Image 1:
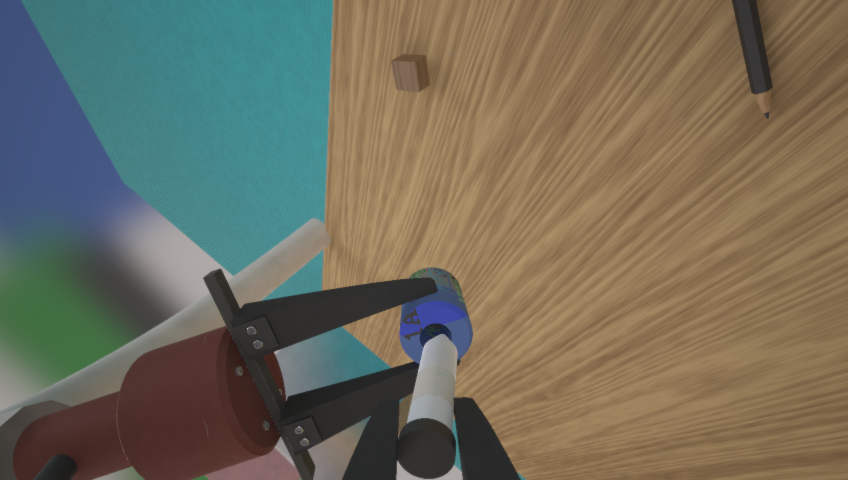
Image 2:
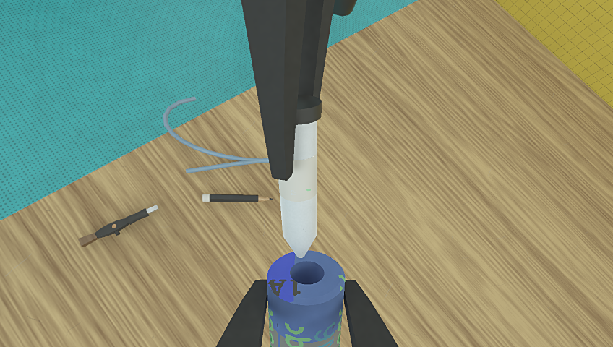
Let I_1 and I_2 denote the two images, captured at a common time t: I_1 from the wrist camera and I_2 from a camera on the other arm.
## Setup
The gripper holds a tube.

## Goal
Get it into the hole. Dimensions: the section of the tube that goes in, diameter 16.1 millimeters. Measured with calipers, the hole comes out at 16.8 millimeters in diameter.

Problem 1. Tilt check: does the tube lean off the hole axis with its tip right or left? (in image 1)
Right
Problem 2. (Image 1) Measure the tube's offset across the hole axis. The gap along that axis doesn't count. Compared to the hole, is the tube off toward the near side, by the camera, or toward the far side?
Toward the near side, 3.8 mm.
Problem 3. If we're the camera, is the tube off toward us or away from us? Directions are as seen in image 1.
toward us
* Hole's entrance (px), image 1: (435, 337)
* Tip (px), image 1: (442, 337)
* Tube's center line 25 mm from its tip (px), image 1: (438, 365)
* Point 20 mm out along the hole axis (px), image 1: (438, 358)
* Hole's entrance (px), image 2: (307, 272)
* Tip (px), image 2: (300, 255)
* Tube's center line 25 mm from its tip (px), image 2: (299, 214)
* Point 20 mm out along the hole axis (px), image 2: (307, 237)
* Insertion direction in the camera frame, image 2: [-0.01, 0.93, 0.38]
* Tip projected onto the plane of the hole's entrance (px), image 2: (300, 266)
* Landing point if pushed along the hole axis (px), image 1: (441, 330)
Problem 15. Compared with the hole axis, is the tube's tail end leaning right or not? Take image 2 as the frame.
No
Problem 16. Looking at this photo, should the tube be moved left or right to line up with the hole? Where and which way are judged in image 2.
It should be moved right.
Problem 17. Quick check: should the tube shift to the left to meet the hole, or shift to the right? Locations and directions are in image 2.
It should shift to the right.
